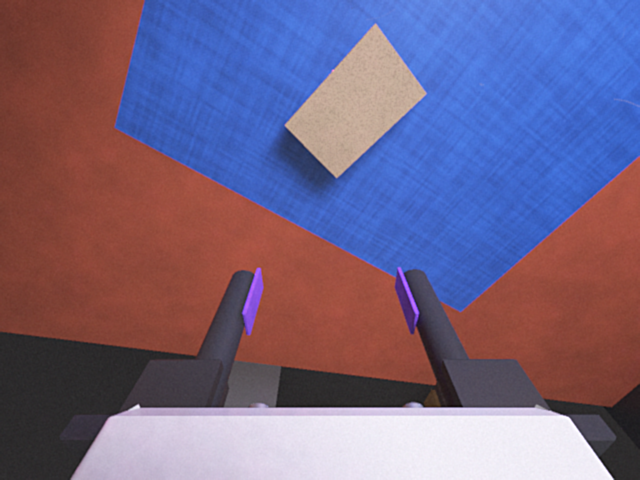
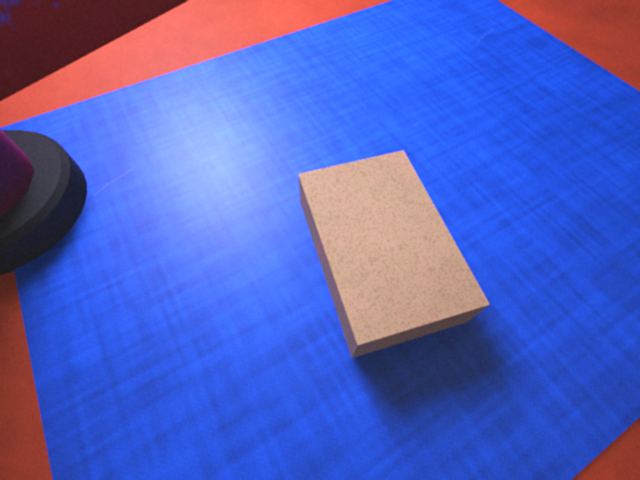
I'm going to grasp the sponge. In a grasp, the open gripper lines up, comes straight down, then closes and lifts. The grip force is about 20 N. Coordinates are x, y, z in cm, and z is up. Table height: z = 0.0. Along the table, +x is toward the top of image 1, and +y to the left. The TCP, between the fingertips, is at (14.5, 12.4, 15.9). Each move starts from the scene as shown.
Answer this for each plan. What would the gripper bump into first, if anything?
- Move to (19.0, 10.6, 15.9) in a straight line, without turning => Nothing
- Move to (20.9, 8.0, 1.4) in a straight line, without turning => The sponge
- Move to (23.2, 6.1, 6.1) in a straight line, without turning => Nothing
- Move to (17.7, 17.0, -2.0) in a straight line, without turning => The sponge
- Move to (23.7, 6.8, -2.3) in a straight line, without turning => The sponge
